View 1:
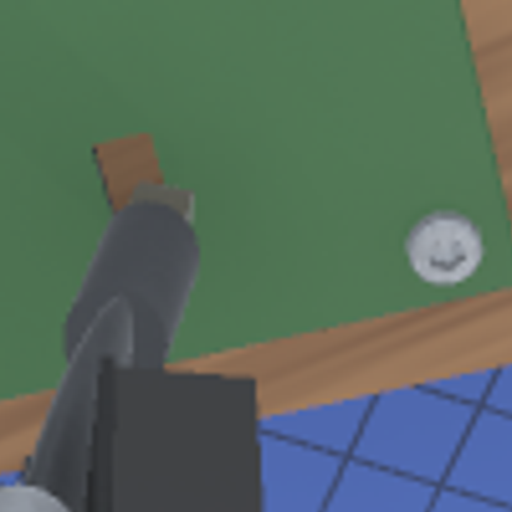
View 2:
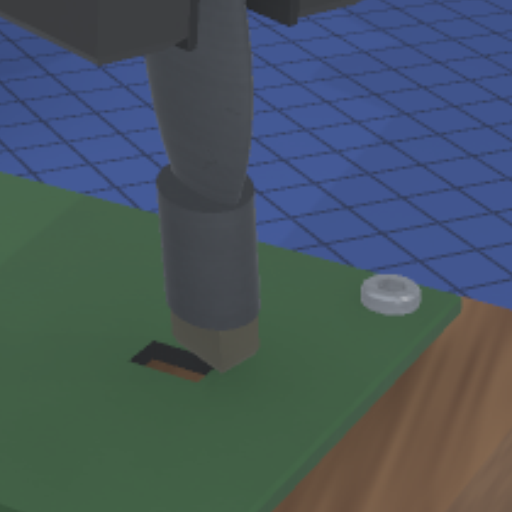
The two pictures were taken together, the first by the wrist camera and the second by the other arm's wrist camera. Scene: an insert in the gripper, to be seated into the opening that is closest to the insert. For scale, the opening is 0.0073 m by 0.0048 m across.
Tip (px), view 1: (163, 219)
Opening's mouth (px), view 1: (132, 179)
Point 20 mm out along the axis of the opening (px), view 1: (127, 304)
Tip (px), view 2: (216, 348)
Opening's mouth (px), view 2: (175, 361)
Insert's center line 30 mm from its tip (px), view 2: (196, 67)
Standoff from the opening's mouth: 1.5 mm
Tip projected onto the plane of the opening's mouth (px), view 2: (215, 363)
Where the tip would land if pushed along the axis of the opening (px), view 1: (163, 210)

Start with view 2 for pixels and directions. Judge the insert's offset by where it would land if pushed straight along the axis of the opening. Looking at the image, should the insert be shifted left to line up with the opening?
Yes

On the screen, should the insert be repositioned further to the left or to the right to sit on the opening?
It should be repositioned further to the left.

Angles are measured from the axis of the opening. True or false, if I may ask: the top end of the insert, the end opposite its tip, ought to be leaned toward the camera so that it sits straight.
False

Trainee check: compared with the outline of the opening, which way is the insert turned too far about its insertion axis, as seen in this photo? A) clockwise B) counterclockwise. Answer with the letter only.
A

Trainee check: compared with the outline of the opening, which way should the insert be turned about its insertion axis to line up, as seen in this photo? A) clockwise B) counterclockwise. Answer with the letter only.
B

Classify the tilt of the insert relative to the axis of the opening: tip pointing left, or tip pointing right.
Right

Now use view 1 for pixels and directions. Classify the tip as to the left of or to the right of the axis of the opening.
Right

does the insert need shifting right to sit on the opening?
no
